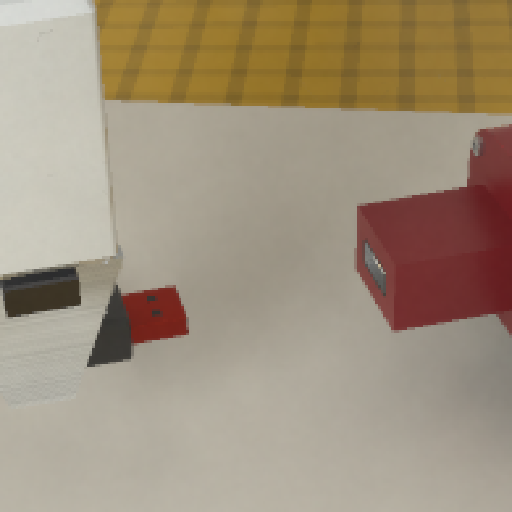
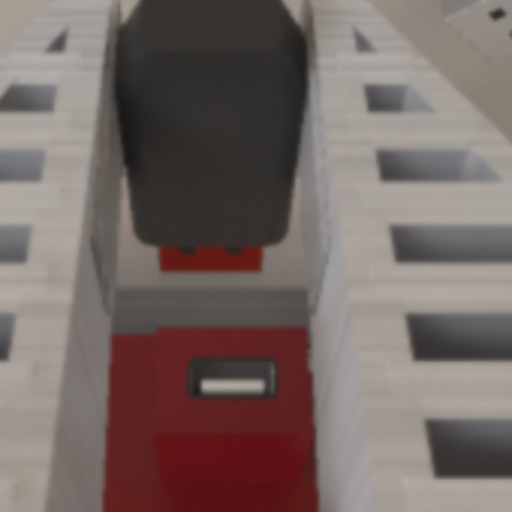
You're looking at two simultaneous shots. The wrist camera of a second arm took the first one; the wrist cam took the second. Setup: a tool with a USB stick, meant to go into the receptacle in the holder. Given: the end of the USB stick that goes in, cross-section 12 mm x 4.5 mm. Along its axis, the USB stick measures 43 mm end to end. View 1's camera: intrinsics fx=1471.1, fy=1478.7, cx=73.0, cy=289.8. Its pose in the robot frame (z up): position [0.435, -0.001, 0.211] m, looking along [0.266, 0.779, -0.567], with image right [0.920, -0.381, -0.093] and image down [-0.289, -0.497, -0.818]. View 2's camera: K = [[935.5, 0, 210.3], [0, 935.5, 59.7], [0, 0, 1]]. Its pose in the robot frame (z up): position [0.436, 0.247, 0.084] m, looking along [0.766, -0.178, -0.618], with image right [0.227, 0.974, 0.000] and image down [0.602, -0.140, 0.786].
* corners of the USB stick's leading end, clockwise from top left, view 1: [174, 284], [187, 317], [189, 335], [176, 302]
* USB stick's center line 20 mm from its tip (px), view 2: [210, 166]

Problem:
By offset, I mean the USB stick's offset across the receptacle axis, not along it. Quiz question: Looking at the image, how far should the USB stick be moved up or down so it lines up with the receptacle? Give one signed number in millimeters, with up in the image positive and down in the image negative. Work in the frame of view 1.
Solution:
+1.7 mm

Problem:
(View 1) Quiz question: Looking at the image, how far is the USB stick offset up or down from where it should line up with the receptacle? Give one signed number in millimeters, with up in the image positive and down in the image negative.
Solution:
-1.7 mm
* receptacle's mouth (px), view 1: [374, 267]
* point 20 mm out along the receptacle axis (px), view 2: [235, 327]

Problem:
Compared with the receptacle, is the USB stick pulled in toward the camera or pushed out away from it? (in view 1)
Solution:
Pulled in

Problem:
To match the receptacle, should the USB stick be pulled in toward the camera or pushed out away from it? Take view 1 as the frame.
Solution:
Pushed out
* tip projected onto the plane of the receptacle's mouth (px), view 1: [380, 275]
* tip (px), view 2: [210, 255]
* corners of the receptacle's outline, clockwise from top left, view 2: [191, 361], [272, 361], [274, 395], [191, 395]
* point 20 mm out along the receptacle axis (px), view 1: [282, 283]
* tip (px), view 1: [181, 309]
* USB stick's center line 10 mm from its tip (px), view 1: [134, 318]
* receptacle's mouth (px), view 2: [232, 378]
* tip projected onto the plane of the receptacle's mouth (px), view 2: [210, 380]
